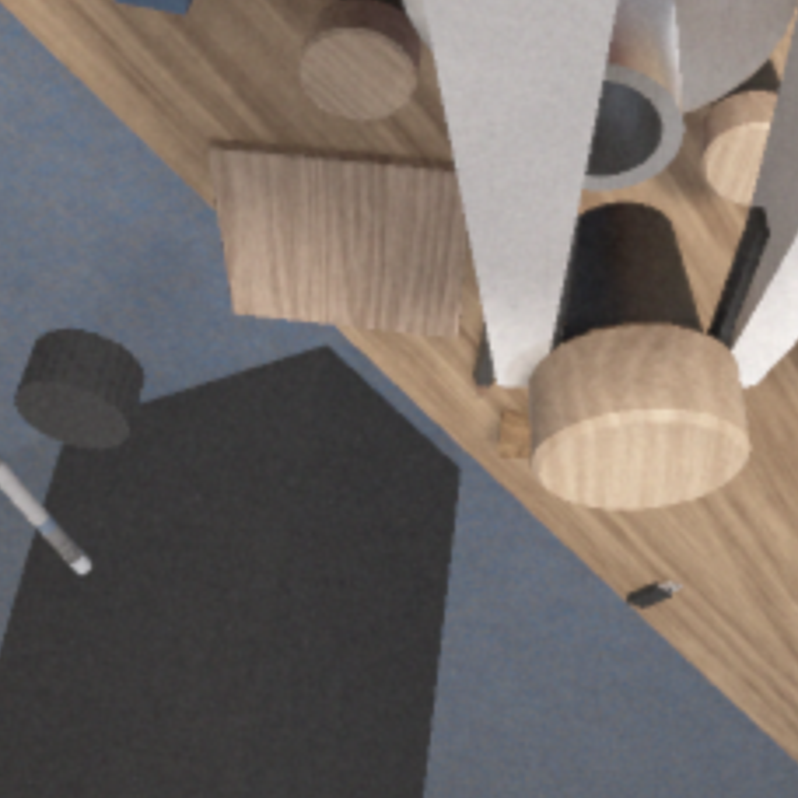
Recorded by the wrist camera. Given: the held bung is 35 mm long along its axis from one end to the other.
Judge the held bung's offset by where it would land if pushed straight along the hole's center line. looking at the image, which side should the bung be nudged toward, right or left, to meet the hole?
left
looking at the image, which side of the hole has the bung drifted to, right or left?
right
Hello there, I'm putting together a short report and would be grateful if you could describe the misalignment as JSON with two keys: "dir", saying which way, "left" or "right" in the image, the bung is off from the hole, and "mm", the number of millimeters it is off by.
{"dir": "right", "mm": 3.2}
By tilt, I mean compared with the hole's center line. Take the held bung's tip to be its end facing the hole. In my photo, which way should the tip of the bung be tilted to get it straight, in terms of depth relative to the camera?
Away from the camera
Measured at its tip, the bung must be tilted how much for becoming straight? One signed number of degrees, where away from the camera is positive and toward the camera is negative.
+6°
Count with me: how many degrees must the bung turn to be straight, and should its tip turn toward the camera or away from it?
6 degrees, away from the camera.
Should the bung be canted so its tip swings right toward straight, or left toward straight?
Right
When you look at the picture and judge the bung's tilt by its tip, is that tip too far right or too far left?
The tip is too far left.
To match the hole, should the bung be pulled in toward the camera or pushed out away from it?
Pushed out
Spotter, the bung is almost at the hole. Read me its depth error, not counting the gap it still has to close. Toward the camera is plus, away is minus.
+2.4 mm
